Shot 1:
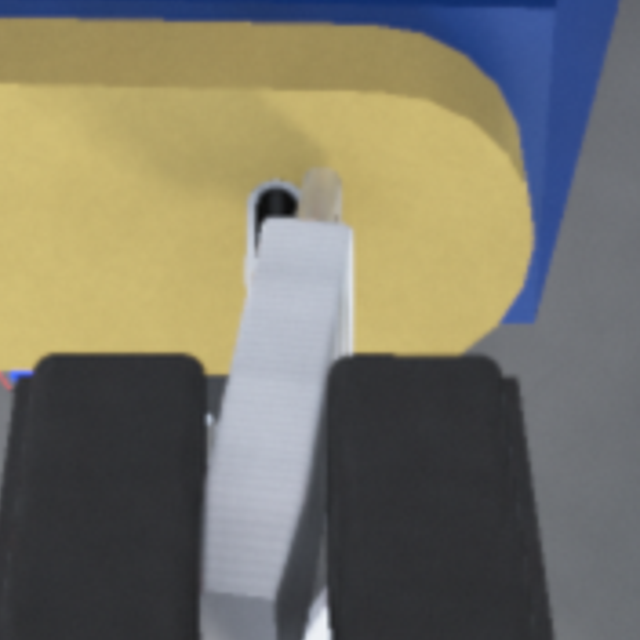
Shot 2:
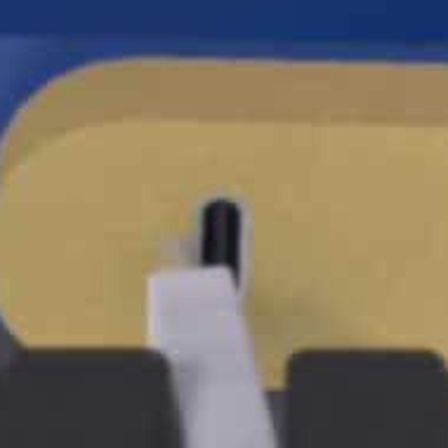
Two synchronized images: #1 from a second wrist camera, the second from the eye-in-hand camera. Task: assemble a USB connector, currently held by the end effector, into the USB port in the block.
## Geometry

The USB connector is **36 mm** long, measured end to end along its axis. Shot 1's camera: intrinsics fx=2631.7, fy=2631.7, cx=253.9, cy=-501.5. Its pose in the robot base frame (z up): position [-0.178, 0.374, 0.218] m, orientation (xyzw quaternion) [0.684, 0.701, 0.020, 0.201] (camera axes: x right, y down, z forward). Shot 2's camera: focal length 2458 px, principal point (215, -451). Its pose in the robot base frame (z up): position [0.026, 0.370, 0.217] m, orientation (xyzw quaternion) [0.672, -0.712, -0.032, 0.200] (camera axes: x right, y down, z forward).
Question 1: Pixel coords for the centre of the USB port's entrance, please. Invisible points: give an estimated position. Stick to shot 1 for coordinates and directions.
(275, 243)

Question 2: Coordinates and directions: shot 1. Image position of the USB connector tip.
(323, 216)

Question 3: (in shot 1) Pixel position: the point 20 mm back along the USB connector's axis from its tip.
(280, 435)

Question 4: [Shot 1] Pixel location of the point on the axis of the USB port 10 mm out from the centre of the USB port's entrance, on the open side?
(275, 337)

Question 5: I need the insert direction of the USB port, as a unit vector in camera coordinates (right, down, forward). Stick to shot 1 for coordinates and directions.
[0.01, -0.32, 0.95]

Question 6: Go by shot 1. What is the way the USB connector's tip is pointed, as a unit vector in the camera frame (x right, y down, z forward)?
[0.15, -0.39, 0.91]

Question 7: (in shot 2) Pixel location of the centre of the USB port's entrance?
(220, 250)

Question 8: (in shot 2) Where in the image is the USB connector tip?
(176, 285)

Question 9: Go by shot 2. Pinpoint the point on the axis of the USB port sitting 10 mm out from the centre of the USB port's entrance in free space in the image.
(219, 339)

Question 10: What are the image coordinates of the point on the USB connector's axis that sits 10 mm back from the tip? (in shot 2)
(195, 363)

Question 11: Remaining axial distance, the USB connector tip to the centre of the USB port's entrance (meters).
0.0006 m

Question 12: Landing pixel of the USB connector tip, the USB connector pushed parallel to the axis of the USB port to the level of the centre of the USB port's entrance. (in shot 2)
(177, 280)

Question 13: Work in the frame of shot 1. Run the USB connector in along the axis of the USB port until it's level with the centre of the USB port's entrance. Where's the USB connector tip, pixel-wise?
(322, 211)

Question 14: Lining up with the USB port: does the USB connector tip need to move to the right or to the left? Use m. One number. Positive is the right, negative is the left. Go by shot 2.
0.0030

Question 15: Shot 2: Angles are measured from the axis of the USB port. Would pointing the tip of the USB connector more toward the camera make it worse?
No

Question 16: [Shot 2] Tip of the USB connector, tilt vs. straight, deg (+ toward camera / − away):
-5°

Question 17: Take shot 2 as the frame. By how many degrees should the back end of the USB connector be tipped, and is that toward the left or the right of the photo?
8°, toward the left.

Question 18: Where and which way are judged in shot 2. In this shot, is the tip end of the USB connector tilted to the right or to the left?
It's tilted to the left.

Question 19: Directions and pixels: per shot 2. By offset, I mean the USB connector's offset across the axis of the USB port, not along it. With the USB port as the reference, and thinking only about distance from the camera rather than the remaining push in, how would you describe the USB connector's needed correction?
Closer to the camera

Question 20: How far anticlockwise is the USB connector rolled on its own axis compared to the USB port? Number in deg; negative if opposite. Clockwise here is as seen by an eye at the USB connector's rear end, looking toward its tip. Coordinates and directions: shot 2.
1

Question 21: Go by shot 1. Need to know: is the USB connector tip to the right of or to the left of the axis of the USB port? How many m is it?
right, 0.0031 m

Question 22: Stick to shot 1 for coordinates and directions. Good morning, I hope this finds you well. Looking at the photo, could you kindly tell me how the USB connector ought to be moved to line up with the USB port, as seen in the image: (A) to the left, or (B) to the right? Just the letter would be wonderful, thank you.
A
